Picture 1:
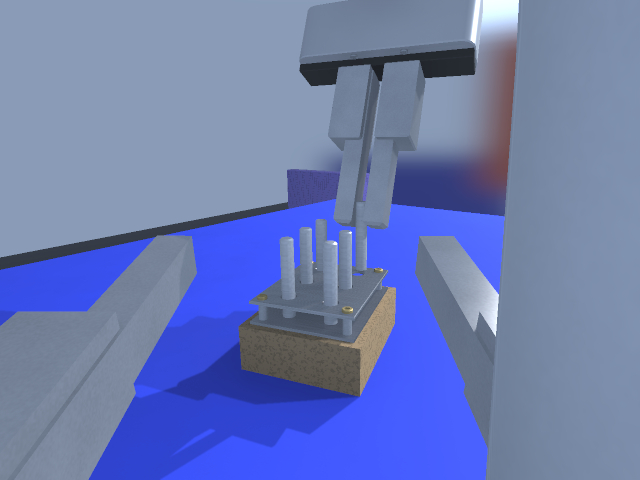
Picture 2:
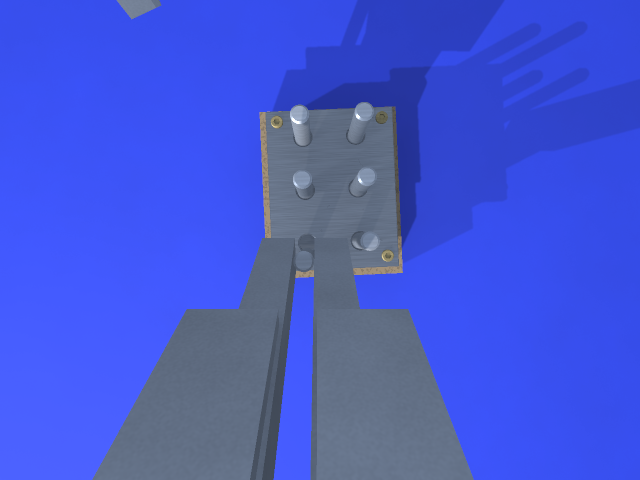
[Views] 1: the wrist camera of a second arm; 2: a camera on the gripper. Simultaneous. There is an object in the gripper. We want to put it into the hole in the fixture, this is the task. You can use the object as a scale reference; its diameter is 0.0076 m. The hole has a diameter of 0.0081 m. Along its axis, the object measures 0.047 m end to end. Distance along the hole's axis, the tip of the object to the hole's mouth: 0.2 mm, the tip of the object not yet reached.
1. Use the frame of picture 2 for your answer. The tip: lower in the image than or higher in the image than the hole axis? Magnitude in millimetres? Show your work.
Tip at [307, 255], hole at [307, 243]
Gap along the axis ≈ 0.2 mm
Pushed straight in, it lands at [307, 255]
Its miss has a component of 12.6 px toward the bottom of the picture
Scale that way ≈ 2.07 px/mm
Offset = 12.6 / 2.07 = 6.1 mm
Answer: Lower, 6.1 mm
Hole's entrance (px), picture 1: [357, 273]
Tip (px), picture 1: [360, 270]
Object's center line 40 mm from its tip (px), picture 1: [361, 211]
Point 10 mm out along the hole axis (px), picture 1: [357, 258]
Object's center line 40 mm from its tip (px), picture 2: [304, 260]
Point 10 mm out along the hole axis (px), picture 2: [307, 243]
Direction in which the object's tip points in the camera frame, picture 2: [-0.01, 0.00, 1.00]
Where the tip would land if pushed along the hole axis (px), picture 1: [360, 270]
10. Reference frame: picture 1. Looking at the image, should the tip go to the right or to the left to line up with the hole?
Left
